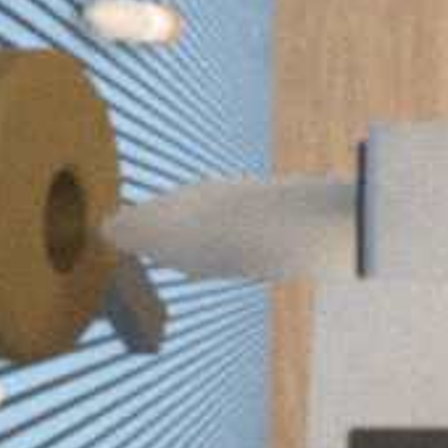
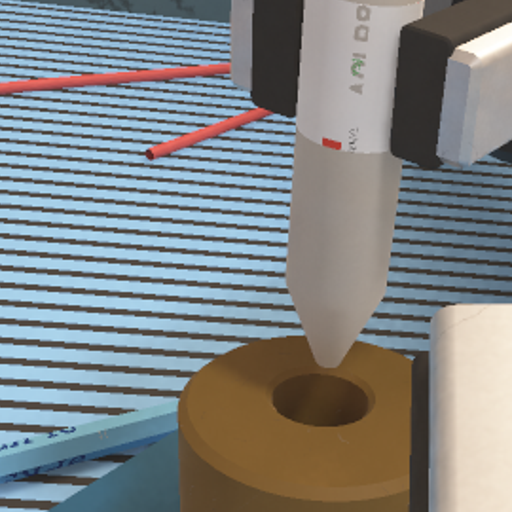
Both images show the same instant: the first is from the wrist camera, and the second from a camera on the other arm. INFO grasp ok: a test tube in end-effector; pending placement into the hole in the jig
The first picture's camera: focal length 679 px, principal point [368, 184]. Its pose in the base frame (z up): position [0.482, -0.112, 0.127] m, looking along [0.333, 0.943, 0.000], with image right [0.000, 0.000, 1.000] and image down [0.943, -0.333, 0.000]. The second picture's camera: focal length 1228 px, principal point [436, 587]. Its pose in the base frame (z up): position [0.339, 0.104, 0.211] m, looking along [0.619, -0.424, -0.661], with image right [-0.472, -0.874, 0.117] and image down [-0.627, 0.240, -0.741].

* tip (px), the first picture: [107, 229]
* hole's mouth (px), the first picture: [71, 222]
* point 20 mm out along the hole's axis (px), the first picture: [176, 222]
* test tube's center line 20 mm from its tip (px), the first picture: [211, 228]
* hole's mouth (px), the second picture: [321, 395]
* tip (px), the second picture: [327, 361]
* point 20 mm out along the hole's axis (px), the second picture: [326, 308]
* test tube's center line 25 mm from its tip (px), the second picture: [339, 248]
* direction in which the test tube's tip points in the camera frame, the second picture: [-0.15, 0.73, 0.66]
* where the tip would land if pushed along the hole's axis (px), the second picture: [325, 391]
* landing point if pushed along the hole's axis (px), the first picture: [68, 229]
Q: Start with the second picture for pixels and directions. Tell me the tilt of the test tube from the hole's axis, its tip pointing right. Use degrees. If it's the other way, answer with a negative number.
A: -2
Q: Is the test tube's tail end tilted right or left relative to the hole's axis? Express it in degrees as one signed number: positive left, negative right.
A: -2
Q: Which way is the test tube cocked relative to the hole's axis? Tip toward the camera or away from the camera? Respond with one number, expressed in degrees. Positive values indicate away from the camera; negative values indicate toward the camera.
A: 0
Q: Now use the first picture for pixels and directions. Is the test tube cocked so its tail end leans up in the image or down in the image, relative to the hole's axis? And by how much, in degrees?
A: up, 1°
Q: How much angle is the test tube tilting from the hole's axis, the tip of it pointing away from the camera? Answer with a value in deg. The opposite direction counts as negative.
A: 2
